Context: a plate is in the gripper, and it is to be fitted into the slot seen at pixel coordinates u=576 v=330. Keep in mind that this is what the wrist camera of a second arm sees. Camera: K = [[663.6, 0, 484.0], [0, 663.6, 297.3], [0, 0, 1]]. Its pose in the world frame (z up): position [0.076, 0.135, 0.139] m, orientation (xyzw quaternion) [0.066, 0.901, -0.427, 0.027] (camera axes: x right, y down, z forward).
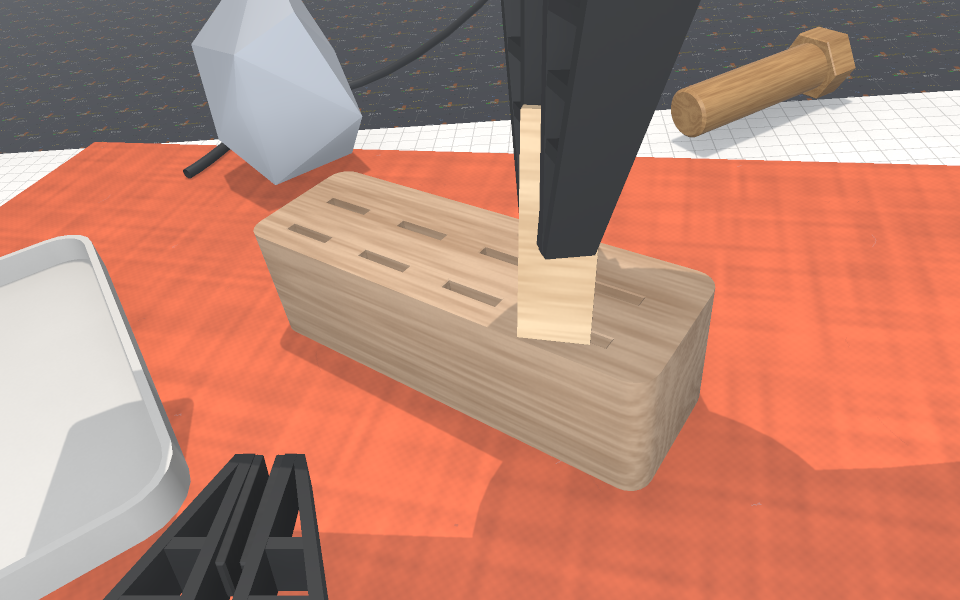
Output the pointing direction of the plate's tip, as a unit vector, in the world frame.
[0.10, 0.12, -0.99]

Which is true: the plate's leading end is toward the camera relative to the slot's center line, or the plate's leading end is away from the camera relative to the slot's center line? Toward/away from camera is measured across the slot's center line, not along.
Toward

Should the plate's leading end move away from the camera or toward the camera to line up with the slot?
Away

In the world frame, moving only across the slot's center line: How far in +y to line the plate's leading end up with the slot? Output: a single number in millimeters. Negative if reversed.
-2.1

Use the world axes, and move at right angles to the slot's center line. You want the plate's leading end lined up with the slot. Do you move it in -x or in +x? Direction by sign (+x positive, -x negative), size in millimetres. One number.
-5.4

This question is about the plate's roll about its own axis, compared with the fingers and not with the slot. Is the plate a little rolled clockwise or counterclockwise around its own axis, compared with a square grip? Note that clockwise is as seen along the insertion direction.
Clockwise

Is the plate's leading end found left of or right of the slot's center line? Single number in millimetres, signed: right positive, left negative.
-5.0

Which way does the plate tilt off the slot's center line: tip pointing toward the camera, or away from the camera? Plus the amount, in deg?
8° toward

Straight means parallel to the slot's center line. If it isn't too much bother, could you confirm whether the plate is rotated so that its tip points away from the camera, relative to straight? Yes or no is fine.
No

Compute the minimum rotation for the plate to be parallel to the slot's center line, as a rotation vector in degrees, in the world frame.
[-7, 6, 0]

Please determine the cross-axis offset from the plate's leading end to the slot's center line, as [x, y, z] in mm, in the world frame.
[-5.4, -2.1, 0.0]

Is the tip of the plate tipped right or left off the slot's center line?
Left

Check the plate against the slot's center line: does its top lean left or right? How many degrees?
5° right

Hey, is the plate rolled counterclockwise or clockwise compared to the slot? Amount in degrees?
24° counterclockwise

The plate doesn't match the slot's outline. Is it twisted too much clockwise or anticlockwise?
anticlockwise

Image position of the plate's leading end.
(553, 338)

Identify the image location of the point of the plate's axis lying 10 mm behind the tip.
(555, 299)

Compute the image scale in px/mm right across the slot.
4.5

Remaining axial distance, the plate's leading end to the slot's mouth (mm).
0.8 mm

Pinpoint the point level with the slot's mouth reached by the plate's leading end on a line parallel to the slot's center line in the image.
(553, 340)
